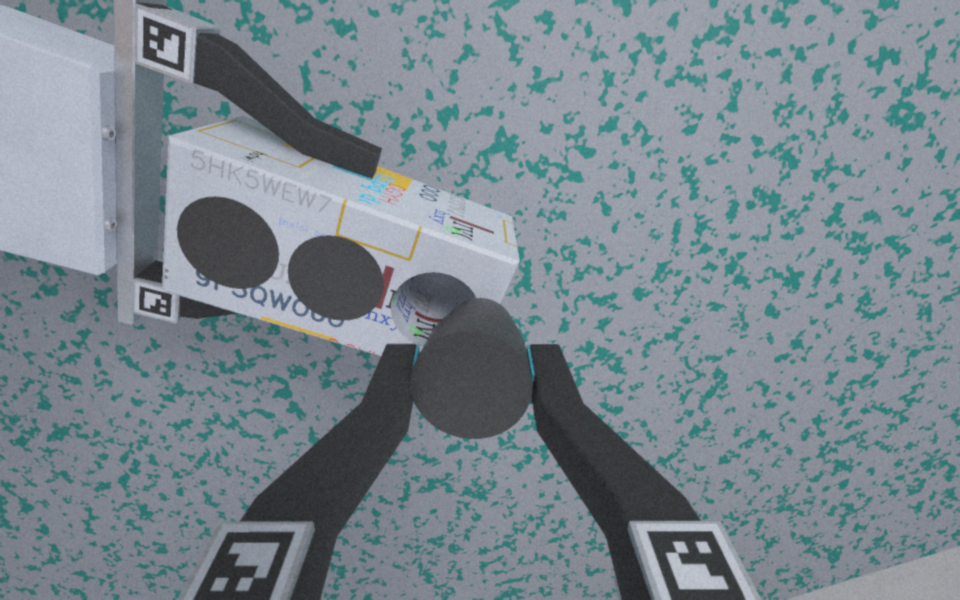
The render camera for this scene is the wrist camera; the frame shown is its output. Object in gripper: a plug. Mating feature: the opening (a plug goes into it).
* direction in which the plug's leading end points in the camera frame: [0.07, -0.33, 0.94]

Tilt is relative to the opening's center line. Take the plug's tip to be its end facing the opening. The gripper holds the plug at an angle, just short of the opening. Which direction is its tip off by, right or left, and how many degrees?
Right, 5 degrees

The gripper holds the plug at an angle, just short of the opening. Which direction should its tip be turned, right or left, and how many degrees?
Left, 5 degrees
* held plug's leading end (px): (480, 329)
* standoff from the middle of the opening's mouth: 5.7 mm

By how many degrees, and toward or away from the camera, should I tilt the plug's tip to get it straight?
9 degrees, toward the camera.
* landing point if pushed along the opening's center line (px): (480, 320)
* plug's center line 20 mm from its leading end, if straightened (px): (480, 362)
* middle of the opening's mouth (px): (435, 312)

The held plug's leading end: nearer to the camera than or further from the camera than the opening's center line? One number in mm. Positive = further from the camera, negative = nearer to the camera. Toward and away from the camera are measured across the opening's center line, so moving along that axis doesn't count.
1.8

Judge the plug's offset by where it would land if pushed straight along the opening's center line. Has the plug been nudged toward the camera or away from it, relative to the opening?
Away from it
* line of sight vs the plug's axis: 24°
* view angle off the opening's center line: 31°
